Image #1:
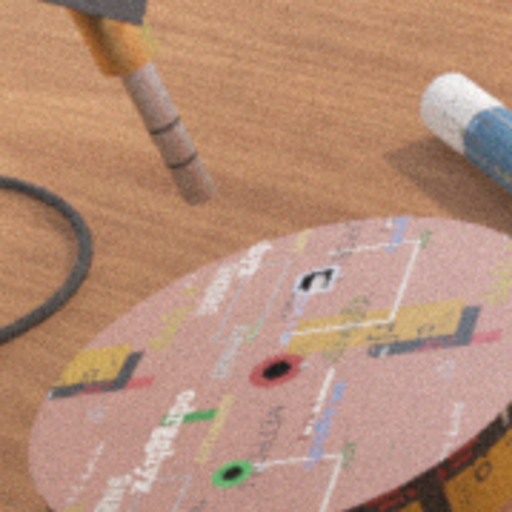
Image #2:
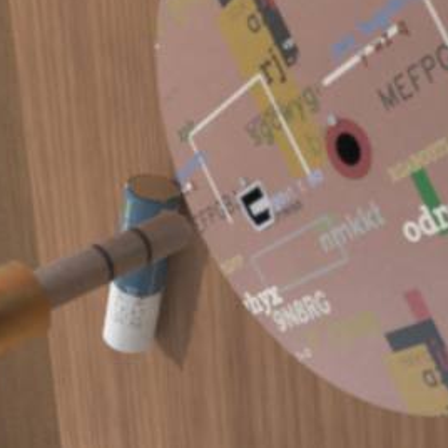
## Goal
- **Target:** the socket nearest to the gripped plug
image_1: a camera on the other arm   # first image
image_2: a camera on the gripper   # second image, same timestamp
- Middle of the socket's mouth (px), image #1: [276, 370]
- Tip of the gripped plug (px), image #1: [202, 199]
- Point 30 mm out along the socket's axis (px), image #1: [223, 242]
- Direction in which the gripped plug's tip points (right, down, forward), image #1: [0.29, 0.69, 0.67]
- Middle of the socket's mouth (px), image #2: [348, 149]
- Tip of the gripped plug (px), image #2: [181, 226]
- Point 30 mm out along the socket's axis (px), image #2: [223, 200]
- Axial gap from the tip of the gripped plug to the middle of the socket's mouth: 39 mm
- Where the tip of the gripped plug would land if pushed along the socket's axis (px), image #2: [347, 157]
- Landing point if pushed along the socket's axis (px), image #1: [272, 367]

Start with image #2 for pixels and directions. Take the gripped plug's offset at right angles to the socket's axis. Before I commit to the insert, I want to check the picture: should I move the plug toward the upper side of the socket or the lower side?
Move it toward the upper side in the picture.

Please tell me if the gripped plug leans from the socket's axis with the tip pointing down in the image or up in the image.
Up

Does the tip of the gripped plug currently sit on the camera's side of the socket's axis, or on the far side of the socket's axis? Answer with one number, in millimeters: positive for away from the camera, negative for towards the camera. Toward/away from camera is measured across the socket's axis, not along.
1

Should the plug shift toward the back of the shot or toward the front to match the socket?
Toward the front

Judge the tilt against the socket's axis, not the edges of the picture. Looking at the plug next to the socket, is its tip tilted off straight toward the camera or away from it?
Its tip is tilted off away from the camera.

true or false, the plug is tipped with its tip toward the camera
false
